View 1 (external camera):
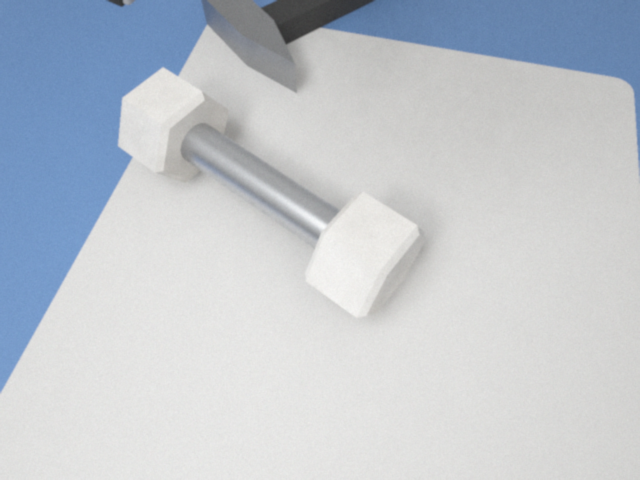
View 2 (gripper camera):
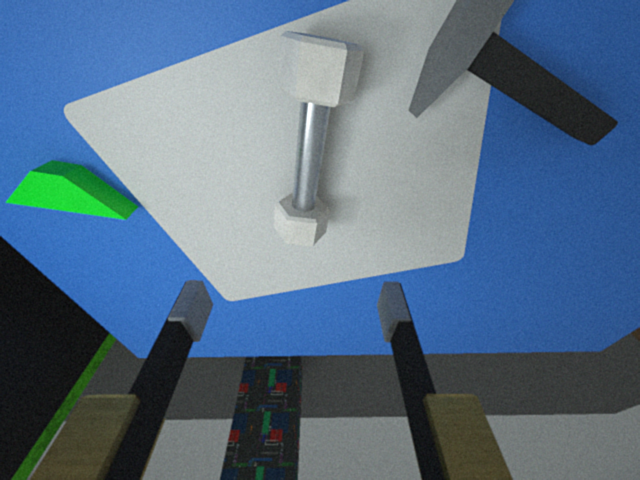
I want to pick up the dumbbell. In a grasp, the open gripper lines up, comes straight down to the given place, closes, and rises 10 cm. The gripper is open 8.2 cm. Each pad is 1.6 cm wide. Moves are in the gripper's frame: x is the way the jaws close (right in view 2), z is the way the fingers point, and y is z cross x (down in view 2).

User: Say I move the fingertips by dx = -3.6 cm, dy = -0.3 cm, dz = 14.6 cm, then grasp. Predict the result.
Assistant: A finger hits the dumbbell on the way in.

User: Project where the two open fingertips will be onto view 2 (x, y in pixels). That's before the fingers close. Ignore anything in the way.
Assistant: (220, 159) and (310, 160)
